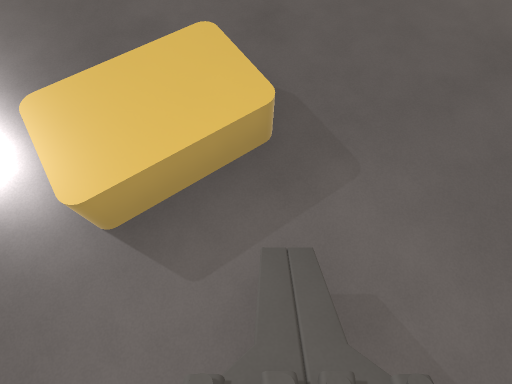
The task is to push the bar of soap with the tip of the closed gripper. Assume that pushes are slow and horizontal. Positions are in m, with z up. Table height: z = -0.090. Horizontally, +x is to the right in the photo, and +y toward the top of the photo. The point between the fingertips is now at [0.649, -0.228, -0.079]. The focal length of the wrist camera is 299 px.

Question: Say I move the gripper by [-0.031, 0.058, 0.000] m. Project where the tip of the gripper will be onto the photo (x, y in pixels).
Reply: [206, 121]

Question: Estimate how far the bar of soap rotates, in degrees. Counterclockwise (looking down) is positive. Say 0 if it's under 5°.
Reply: 18

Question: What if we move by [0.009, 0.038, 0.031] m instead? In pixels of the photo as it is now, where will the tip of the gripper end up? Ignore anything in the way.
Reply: [321, 109]
